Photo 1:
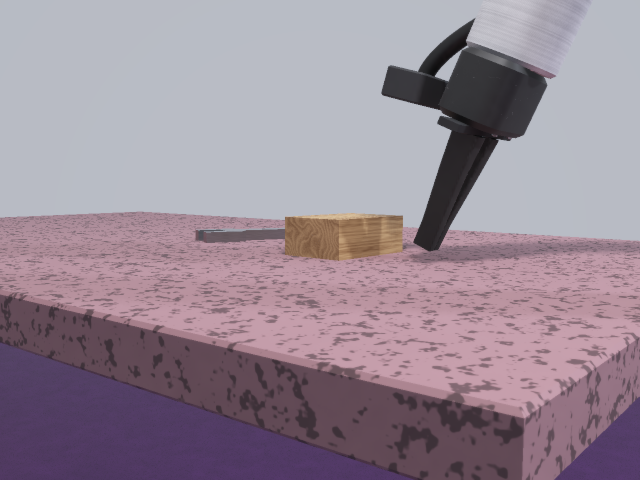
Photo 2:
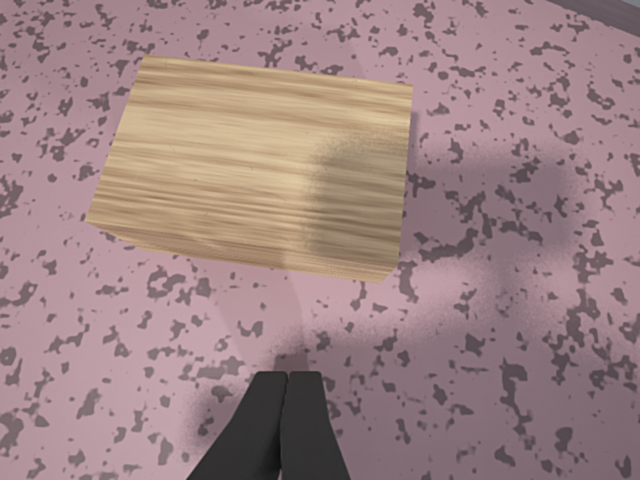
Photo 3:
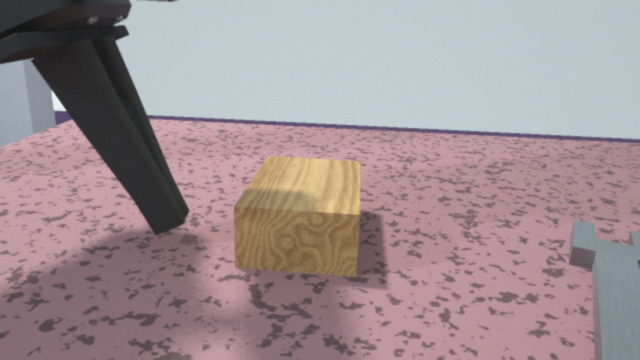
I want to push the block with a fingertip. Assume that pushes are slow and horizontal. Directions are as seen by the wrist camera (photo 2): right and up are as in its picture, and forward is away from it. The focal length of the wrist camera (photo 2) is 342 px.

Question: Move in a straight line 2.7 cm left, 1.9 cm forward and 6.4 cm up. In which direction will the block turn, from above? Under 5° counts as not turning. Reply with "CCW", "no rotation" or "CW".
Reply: CW
